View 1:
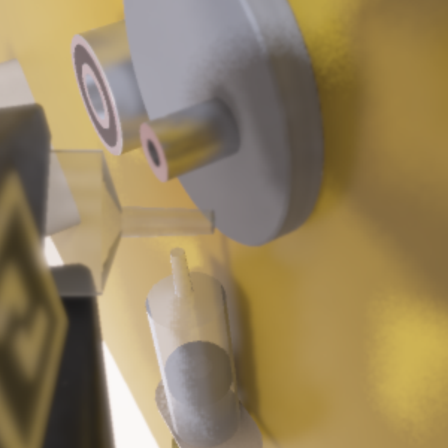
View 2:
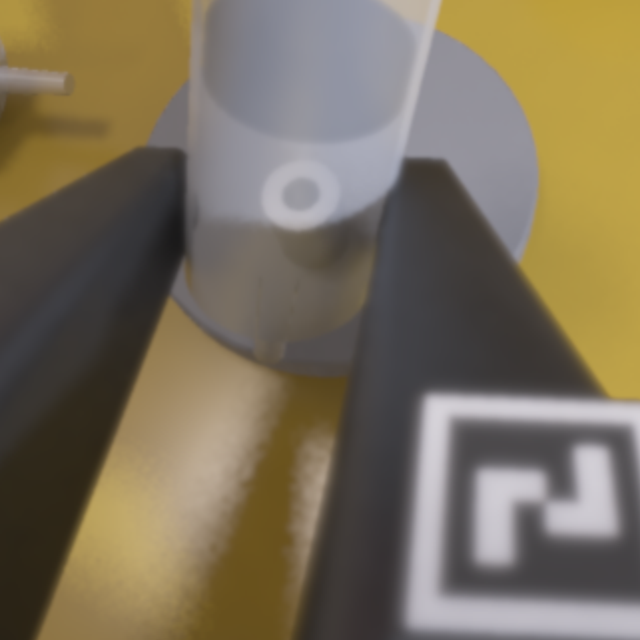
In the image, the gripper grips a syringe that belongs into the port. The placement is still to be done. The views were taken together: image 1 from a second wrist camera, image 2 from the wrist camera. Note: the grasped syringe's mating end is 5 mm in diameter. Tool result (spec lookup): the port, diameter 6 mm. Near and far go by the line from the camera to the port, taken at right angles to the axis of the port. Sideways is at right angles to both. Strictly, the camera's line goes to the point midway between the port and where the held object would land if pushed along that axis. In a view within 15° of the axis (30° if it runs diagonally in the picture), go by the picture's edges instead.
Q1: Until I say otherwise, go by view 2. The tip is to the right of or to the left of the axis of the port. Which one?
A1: Left

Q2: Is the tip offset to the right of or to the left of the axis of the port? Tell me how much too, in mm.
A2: 14 mm left
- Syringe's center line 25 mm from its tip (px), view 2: (286, 228)
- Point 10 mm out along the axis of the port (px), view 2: (290, 163)

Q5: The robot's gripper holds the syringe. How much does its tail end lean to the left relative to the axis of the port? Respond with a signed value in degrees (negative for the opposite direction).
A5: -21

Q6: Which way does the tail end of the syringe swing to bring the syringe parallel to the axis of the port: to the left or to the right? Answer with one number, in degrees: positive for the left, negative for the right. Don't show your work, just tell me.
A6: 21
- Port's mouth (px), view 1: (153, 152)
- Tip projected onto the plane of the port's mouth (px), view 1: (218, 219)
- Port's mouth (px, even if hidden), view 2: (300, 194)
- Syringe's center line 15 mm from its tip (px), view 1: (120, 222)
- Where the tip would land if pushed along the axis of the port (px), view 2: (270, 354)

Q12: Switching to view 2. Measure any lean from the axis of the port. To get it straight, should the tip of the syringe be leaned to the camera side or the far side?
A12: Lean it 12° to the far side.
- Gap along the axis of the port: 1 mm

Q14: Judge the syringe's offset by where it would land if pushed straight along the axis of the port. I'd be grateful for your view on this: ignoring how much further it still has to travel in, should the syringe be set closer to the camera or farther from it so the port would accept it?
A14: farther

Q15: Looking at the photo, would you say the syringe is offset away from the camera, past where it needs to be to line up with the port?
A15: No
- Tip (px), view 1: (212, 221)
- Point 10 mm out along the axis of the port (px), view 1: (106, 170)
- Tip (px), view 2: (269, 352)

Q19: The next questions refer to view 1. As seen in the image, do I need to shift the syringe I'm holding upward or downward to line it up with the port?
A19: upward

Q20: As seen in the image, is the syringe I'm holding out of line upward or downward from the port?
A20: downward

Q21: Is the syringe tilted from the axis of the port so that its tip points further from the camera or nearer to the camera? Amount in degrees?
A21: 11 degrees nearer
